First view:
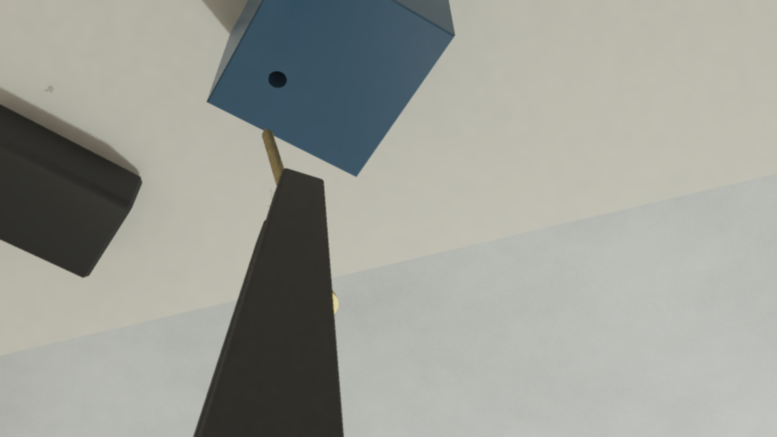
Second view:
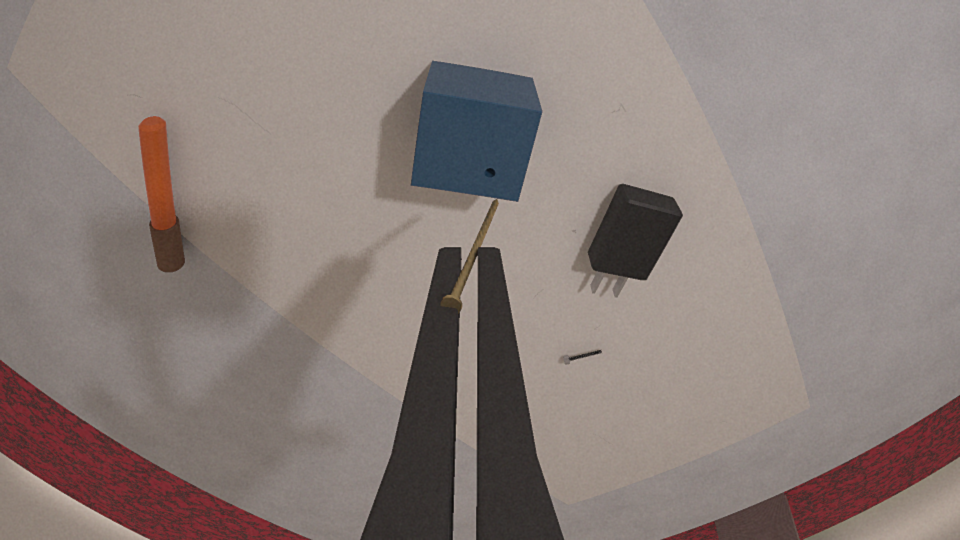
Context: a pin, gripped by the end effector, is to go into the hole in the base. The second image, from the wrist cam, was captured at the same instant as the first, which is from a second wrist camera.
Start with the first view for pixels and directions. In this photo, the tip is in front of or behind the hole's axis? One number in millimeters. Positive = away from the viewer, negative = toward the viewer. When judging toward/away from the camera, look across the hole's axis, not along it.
2.0

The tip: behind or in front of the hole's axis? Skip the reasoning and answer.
Behind

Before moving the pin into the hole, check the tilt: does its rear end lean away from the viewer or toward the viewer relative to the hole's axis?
Toward

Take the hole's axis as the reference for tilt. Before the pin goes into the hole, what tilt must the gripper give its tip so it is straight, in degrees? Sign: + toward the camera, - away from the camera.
+10°

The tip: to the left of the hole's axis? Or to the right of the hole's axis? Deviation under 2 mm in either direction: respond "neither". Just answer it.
neither

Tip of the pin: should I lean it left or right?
Right.

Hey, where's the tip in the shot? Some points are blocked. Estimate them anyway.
(265, 128)

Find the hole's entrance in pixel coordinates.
(277, 79)

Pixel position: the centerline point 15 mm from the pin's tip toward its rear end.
(275, 160)

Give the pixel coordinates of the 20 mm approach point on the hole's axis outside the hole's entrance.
(267, 126)

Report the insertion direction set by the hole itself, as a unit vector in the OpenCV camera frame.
[-0.02, -0.57, 0.82]

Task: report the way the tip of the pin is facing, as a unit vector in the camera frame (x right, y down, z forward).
[-0.24, -0.46, 0.86]

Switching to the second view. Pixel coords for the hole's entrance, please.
(490, 172)

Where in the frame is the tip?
(497, 199)

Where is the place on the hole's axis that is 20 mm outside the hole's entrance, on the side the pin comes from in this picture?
(491, 203)

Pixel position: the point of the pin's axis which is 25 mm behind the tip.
(482, 232)

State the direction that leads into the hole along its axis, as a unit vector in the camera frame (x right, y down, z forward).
[0.00, -0.65, 0.76]

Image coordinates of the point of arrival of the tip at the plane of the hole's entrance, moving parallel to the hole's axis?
(495, 173)

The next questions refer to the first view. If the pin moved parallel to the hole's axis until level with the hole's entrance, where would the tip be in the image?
(274, 87)

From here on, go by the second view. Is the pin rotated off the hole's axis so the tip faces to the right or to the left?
Right
